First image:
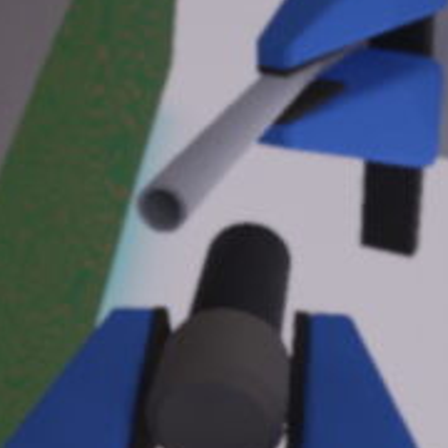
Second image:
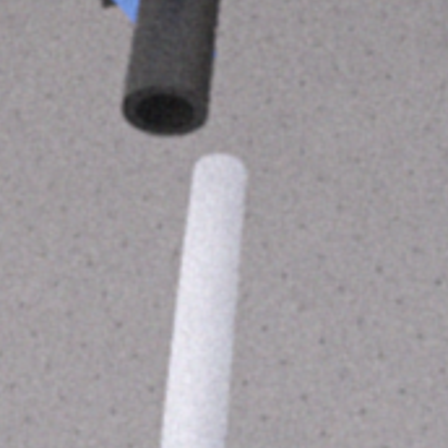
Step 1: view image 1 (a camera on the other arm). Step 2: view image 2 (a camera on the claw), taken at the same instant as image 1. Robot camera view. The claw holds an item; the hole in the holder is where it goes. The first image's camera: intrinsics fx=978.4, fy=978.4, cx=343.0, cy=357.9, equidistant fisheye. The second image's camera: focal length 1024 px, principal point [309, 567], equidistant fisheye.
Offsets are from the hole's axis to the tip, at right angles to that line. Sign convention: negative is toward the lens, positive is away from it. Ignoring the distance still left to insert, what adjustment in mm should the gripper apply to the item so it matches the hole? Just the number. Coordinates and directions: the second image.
-11.0

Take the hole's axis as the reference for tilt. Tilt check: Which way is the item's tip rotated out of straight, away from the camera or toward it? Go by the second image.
The tip is rotated 11° away from the camera.

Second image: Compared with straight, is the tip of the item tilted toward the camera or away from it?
The tip is tilted 11° away from the camera.

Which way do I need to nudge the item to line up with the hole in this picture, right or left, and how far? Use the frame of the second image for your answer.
Left, 8.3 mm
